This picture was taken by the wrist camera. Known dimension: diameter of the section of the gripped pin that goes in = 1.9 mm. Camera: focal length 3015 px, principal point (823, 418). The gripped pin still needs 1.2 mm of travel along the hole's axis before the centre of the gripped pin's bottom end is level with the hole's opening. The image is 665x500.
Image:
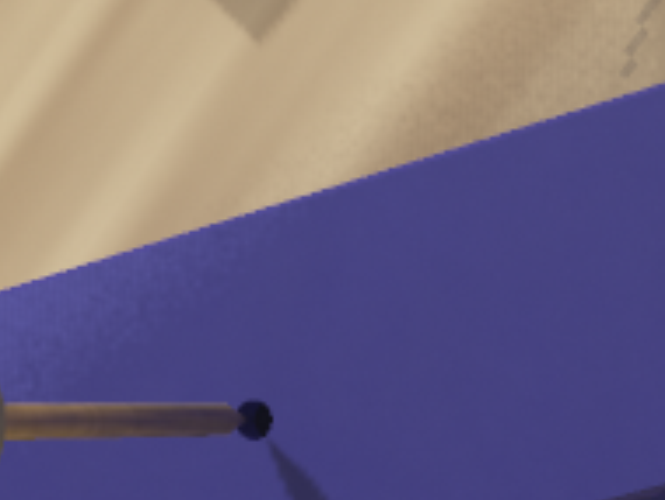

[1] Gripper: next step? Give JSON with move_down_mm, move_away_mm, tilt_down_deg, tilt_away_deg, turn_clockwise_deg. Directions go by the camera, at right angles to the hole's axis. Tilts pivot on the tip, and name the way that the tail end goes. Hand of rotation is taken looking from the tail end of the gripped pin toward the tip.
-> {"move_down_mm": 0.0, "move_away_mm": 0.0, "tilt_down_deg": 0, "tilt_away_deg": 0, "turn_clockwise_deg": 0}
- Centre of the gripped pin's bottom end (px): (245, 419)
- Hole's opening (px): (253, 420)
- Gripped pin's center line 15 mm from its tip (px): (116, 420)
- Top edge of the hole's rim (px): (253, 399)
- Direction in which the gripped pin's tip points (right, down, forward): [0.28, 0.00, 0.96]
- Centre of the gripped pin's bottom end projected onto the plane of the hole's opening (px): (254, 419)
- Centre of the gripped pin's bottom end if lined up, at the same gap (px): (244, 420)
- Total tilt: 0.2°
